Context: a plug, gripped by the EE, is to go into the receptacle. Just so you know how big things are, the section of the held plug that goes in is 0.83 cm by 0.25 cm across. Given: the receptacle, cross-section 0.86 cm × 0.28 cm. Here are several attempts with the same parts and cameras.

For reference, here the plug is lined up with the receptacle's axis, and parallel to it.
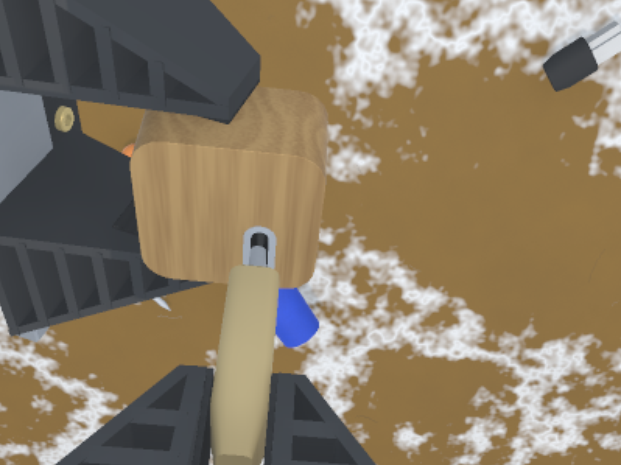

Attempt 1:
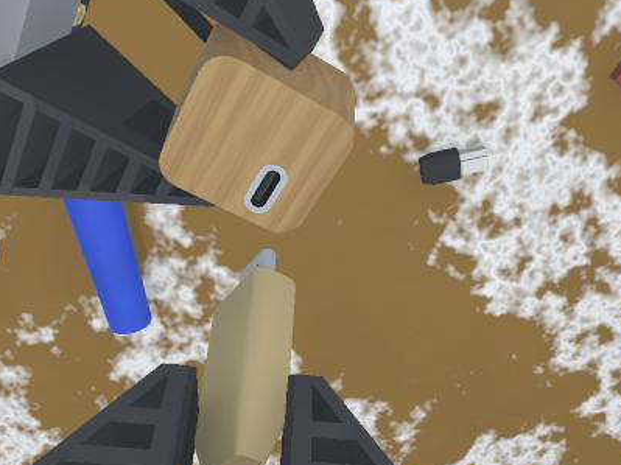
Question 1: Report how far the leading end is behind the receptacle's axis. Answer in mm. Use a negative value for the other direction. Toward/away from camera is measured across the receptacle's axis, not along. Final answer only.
-1.5
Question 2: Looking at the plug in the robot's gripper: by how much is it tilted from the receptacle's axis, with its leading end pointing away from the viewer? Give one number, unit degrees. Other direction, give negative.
-4.8
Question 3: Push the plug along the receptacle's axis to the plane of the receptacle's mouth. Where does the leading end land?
(269, 182)
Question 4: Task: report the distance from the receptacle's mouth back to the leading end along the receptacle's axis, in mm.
22.5 mm

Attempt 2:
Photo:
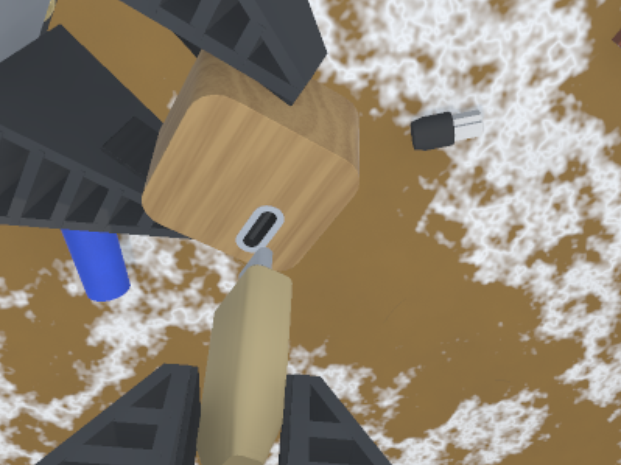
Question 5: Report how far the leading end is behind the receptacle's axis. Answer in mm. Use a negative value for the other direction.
0.0
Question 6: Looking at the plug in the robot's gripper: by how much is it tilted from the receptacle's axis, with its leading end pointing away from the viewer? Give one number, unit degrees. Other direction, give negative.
-0.2
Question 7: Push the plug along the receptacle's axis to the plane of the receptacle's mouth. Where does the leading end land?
(259, 229)
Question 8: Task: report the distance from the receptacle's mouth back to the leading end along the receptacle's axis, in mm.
7.7 mm

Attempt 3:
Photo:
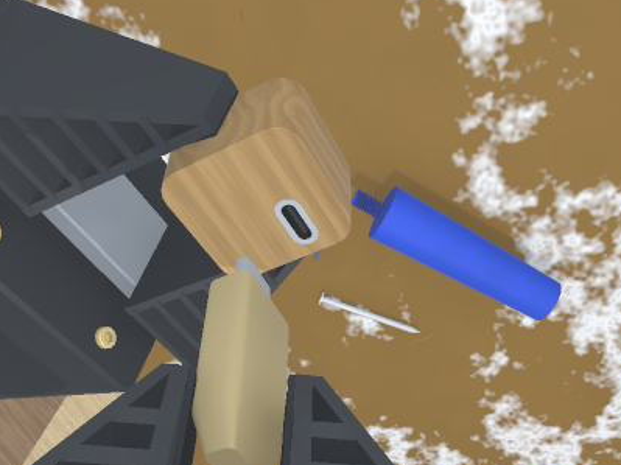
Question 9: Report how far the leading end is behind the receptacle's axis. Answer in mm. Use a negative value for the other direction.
-4.9
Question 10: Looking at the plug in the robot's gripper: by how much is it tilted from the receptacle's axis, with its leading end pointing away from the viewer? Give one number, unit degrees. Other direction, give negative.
2.6
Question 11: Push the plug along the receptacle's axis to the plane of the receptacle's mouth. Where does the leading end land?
(262, 196)
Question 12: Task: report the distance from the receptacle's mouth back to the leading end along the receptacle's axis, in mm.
20.2 mm
